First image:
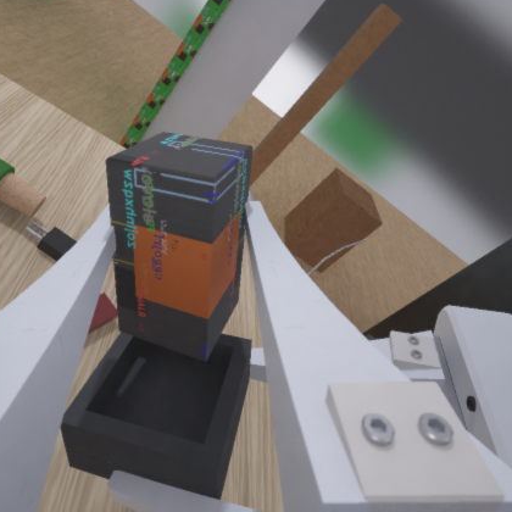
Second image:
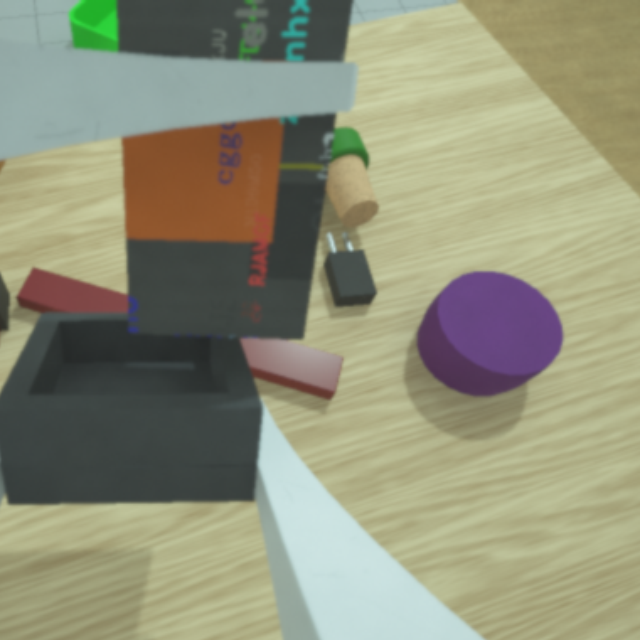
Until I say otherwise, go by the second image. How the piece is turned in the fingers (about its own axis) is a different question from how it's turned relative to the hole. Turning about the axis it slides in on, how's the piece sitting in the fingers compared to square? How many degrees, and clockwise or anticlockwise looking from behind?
23 degrees clockwise

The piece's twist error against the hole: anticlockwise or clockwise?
The twist error is clockwise.

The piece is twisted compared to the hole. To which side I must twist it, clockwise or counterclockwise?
Counterclockwise

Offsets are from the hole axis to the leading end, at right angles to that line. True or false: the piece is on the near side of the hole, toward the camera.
False

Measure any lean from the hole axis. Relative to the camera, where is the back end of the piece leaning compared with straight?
Toward the camera

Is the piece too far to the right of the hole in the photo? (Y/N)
Y

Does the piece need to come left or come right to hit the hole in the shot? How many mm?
Left, 20.7 mm

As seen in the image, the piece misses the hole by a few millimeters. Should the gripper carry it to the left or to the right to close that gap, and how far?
To the left, 20.7 mm
